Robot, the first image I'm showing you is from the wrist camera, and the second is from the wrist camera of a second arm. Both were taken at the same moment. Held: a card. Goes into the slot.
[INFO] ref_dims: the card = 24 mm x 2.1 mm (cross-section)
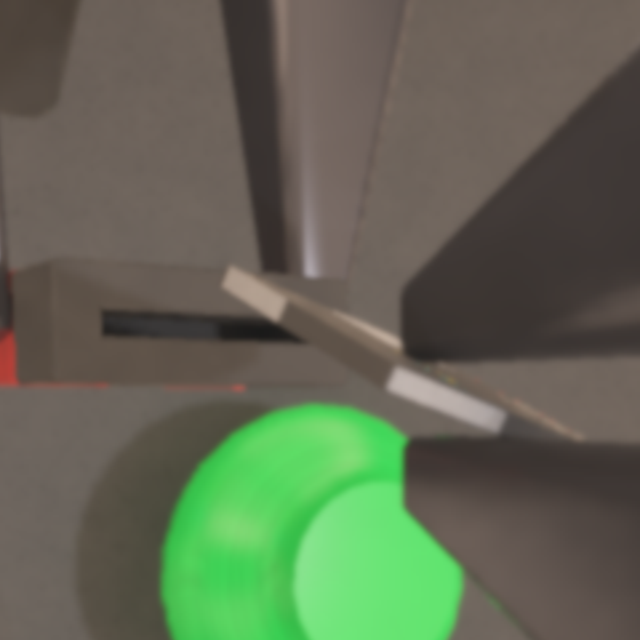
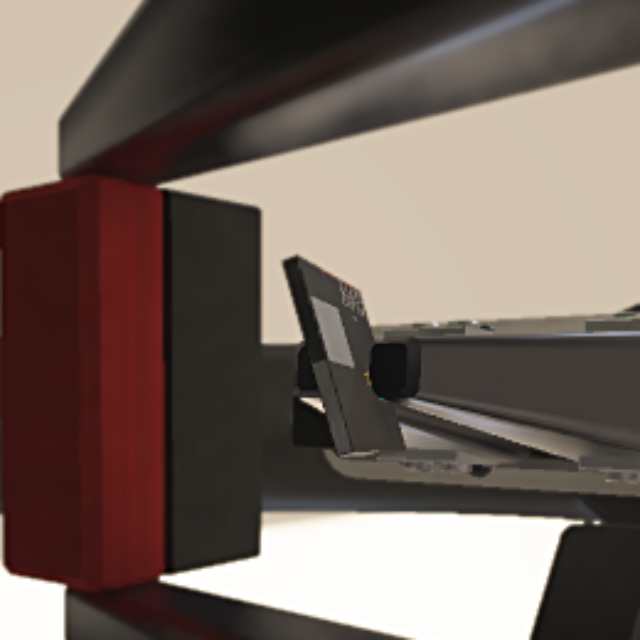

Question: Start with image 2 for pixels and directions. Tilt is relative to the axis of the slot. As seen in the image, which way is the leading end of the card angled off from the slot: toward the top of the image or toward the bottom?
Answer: top
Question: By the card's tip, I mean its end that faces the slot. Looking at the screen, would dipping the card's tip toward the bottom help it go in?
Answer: Yes
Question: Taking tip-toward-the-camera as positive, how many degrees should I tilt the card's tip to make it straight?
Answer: -18 degrees
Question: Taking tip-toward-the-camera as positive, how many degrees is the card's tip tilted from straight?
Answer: 18 degrees
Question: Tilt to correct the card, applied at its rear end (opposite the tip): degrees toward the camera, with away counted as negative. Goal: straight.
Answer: 18°
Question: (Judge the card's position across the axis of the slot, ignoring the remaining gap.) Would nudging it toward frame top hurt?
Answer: Yes
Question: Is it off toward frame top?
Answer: Yes
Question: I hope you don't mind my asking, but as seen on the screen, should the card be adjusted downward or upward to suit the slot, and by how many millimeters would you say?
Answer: Downward, 3.3 mm
